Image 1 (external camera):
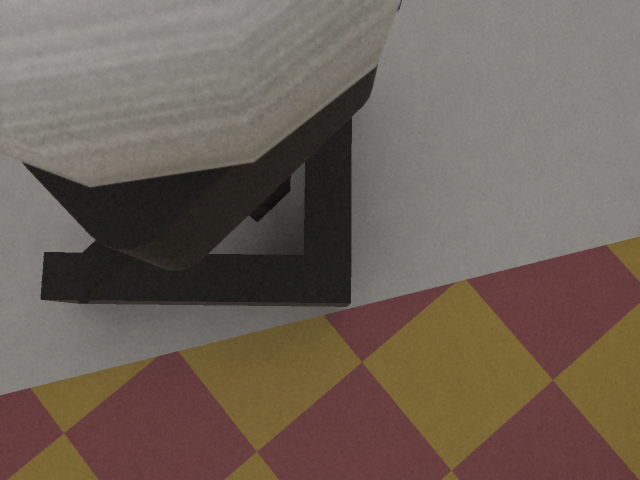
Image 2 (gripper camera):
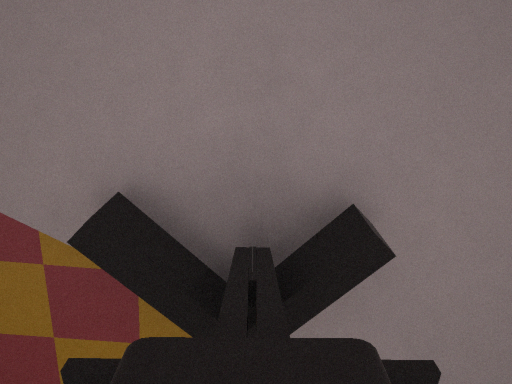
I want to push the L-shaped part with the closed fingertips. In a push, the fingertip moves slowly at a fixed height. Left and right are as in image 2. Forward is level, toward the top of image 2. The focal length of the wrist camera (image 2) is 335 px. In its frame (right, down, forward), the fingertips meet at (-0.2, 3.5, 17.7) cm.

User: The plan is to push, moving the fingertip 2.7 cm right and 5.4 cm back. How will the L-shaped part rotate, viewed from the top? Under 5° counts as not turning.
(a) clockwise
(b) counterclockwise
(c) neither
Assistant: a

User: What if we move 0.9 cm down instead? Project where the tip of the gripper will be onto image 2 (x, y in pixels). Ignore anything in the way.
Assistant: (252, 249)

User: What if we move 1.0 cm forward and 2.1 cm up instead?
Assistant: (252, 264)
